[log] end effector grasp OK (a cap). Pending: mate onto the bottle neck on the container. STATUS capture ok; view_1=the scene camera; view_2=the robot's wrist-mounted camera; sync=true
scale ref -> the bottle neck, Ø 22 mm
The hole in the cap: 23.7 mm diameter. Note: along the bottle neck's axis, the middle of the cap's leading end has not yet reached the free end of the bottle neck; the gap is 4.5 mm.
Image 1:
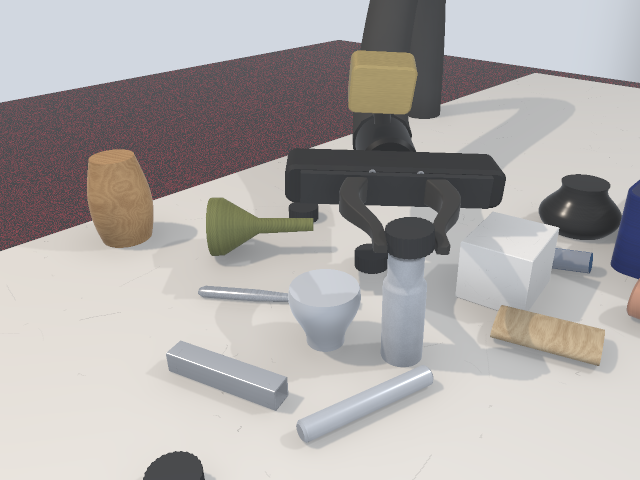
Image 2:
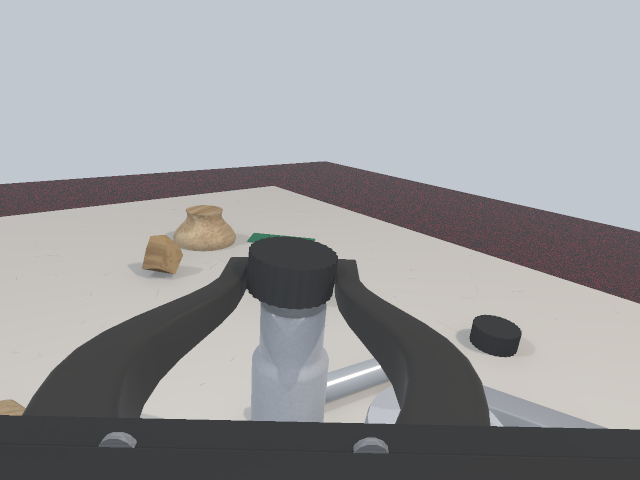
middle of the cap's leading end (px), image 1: (410, 247)
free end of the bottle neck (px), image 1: (406, 252)
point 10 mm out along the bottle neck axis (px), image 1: (407, 237)
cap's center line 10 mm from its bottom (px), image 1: (409, 232)
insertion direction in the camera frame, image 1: [0.02, 0.88, 0.47]
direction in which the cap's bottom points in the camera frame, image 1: [0.08, 0.88, 0.47]
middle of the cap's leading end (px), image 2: (289, 287)
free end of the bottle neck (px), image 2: (293, 302)
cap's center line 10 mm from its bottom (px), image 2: (293, 260)
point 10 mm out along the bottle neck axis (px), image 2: (295, 274)
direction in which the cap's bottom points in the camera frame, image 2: [-0.13, 0.94, 0.33]
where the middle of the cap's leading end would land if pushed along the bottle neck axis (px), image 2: (289, 299)
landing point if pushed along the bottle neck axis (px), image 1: (409, 253)
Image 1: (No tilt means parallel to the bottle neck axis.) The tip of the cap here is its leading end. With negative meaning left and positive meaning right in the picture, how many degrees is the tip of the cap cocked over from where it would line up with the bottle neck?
3.4°
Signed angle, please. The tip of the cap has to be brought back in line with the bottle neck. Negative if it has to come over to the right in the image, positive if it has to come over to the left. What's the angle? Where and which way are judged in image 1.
3.4°
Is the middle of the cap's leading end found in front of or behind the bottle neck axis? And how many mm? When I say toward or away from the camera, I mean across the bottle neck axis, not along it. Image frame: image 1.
in front, 1 mm
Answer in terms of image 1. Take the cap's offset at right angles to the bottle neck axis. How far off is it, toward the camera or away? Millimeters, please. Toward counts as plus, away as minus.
+1 mm
